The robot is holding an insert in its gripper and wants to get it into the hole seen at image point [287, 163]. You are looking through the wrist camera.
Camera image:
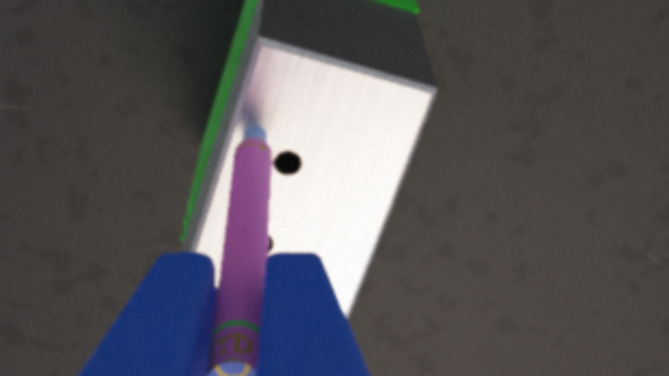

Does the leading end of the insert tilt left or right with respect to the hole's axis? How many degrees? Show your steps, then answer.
Leading end at [254, 135]
50 mm back along its center line: [238, 329]
If it were straight, that would be at [233, 323]
The difference has a component of 5.3 px right
At about 8.4 px/mm, that's 5.3 / 8.4 = 0.6 mm
Its back end leans asin(0.6 / 50) = 1° that way, so its leading end points left
So: left, 1°
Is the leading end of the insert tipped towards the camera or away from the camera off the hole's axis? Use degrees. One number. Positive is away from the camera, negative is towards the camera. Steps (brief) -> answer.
Leading end at [254, 135]
50 mm back along its center line: [238, 329]
If it were straight, that would be at [233, 323]
The difference has a component of 5.6 px away from the camera
At about 6.9 px/mm, that's 5.6 / 6.9 = 0.8 mm
Its back end leans asin(0.8 / 50) = 1° that way, so its leading end points towards the camera
So: -1
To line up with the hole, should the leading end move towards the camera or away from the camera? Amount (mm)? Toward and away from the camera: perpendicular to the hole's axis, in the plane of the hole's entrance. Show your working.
Leading end at [254, 135], hole at [287, 163]
Gap along the axis ≈ 0.2 mm
Pushed straight in, it lands at [254, 135]
Its miss has a component of 25.5 px towards the camera
Scale that way ≈ 5.38 px/mm
Offset = 25.5 / 5.38 = 4.7 mm
So: away, 4.7 mm
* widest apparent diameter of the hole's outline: 28 px
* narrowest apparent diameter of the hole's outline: 25 px
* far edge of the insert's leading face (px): [254, 147]
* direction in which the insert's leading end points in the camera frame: [-0.02, -0.40, 0.91]
